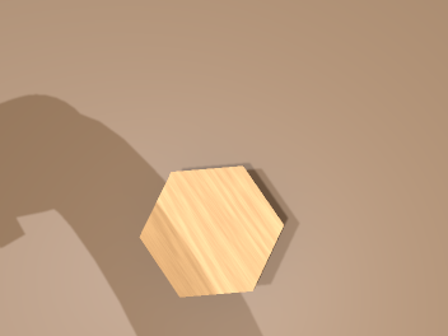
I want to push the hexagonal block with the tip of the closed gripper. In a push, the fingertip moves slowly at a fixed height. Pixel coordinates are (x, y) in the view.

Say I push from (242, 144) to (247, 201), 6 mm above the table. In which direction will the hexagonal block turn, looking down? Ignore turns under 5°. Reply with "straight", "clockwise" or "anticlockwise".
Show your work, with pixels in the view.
In the view, it goes mostly down.
The center of mass is at (215, 231).
The push's line passes right of the center of mass.
Pushing down, right of the center of mass, turns it clockwise.
Answer: clockwise
